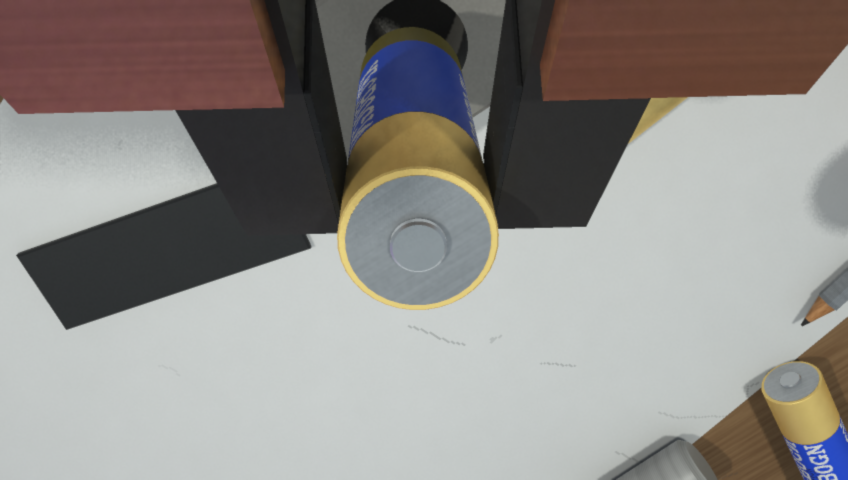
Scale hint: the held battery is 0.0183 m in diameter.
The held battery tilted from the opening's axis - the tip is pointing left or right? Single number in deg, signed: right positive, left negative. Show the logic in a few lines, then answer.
Tip at (411, 77)
50 mm back along its center line: (415, 189)
If it were straight, that would be at (413, 192)
The difference has a component of 2.6 px right
At about 7.78 px/mm, that's 2.6 / 7.78 = 0.3 mm
Its tail end leans asin(0.3 / 50) = 0° that way
Final answer: 0
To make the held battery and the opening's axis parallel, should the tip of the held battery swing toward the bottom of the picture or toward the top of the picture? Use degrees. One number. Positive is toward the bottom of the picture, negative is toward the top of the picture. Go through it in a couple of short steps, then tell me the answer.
Tip at (411, 77)
50 mm back along its center line: (415, 189)
If it were straight, that would be at (413, 192)
The difference has a component of 3.1 px toward the top of the picture
At about 7.1 px/mm, that's 3.1 / 7.1 = 0.4 mm
Its tail end leans asin(0.4 / 50) = 0° that way
Final answer: 0
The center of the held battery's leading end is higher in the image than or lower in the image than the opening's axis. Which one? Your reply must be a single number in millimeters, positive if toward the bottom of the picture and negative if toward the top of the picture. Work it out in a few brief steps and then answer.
Tip at (411, 77), opening at (416, 47)
Gap along the axis ≈ 21.9 mm
Pushed straight in, it lands at (410, 45)
Its miss has a component of 1.6 px toward the top of the picture
Scale that way ≈ 4.86 px/mm
Offset = 1.6 / 4.86 = 0.3 mm
Final answer: -0.3
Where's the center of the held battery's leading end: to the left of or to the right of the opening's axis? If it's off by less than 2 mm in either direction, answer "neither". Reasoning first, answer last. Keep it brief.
Tip at (411, 77), opening at (416, 47)
Gap along the axis ≈ 21.9 mm
Pushed straight in, it lands at (410, 45)
Its miss has a component of 6.3 px left
Scale that way ≈ 4.91 px/mm
Offset = 6.3 / 4.91 = 1.3 mm
Final answer: neither
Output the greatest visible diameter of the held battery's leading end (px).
101 px
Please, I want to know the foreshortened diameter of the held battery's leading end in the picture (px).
98 px
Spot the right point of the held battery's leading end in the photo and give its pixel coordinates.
(461, 76)
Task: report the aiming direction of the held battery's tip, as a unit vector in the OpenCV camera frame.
[-0.03, -0.46, 0.89]
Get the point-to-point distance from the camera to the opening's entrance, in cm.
17.7 cm
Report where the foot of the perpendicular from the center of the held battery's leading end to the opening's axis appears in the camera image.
(418, 79)
